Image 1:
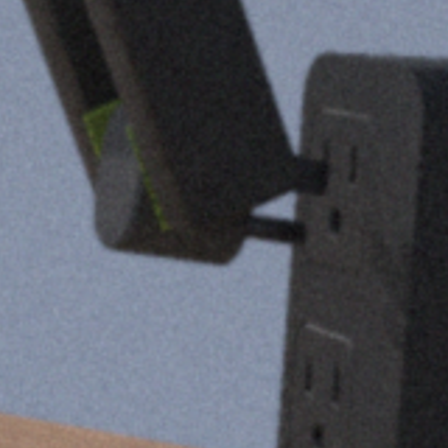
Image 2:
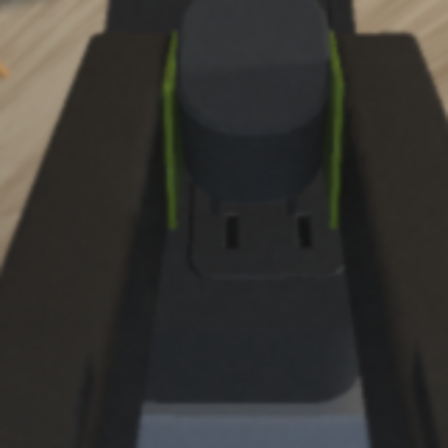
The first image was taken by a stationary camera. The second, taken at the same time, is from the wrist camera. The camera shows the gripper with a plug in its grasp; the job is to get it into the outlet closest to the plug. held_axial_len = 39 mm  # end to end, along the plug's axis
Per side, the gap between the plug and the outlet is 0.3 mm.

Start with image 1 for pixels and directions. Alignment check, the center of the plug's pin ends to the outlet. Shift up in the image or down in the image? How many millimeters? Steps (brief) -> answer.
Leading end at (308, 203), outlet at (336, 190)
Gap along the axis ≈ 6.7 mm
Pushed straight in, it lands at (341, 203)
Its miss has a component of 13.6 px down in the image
Scale that way ≈ 5.35 px/mm
Offset = 13.6 / 5.35 = 2.5 mm
Final answer: 2.5 mm up
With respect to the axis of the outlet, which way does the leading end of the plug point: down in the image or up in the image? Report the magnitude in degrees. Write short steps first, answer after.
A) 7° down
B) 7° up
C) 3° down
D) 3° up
Leading end at (308, 203)
30 mm back along its center line: (161, 180)
If it were straight, that would be at (158, 199)
The difference has a component of 18.9 px up in the image
At about 5.5 px/mm, that's 18.9 / 5.5 = 3.4 mm
Its rear end leans asin(3.4 / 30) = 7° that way, so its leading end points down in the image
Final answer: A
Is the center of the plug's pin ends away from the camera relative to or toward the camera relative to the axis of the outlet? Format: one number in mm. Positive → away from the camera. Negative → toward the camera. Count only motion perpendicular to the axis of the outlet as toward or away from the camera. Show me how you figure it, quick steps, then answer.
Image 1: leading end at (308, 203), outlet at (336, 190)
Image 2: leading end at (253, 175), outlet at (267, 206)
Let g be the gap along the axis, d the offset away from image 1's camera, and s the offset downward in image 1
s ≈ 2.6 mm
In image 1 it looks 5.1 mm out along the axis: 0.91 g + 0.42 d = 5.1
In image 2 it looks -2.6 mm across the axis (right is positive): 0.99 d - 0.13 s = -2.6
Solving: g = 6.7 mm, d = -2.3 mm
Final answer: -2.3
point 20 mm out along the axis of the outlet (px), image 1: (238, 187)
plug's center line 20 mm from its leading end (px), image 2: (253, 116)
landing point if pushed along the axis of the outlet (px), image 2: (253, 196)
